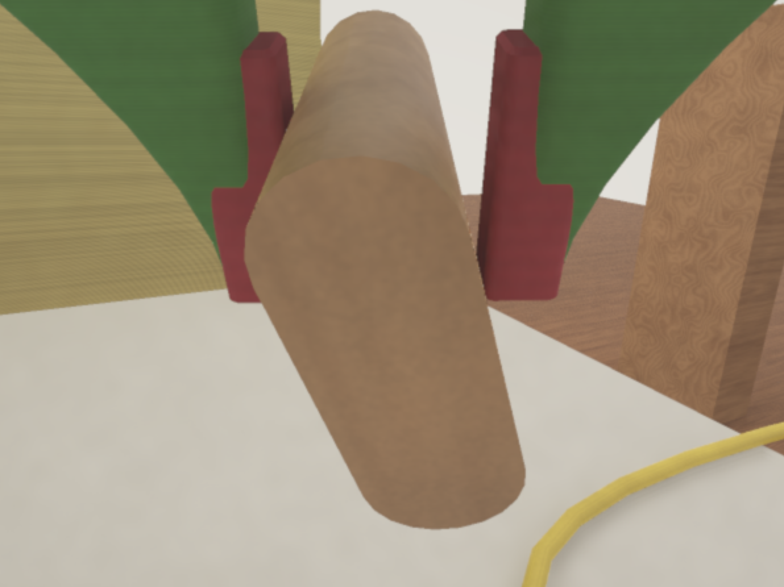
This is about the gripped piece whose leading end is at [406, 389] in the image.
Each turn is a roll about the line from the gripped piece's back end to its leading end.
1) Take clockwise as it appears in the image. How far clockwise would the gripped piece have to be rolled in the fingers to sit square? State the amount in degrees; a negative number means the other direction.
+15
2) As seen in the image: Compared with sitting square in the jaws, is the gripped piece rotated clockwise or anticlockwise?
anticlockwise
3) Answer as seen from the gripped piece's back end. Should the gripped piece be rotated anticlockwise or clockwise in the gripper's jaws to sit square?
anticlockwise
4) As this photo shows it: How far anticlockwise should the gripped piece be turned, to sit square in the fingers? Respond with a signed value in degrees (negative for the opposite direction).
-15
